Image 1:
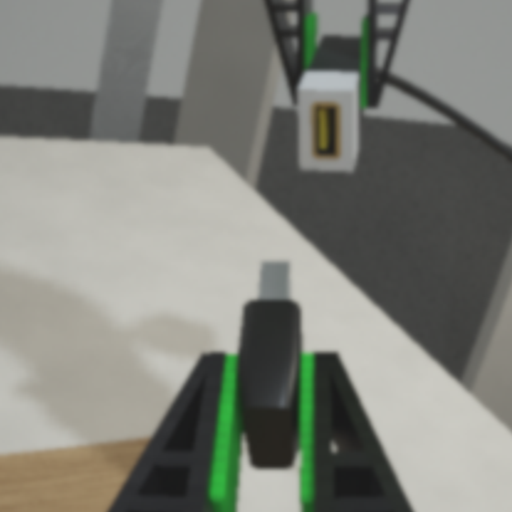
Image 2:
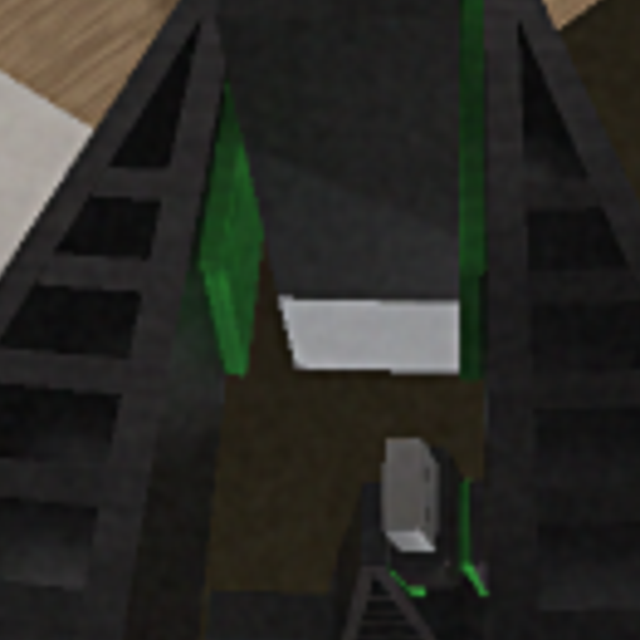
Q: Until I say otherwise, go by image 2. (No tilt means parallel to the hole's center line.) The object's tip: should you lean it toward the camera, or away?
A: away

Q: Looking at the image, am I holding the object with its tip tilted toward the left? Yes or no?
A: Yes
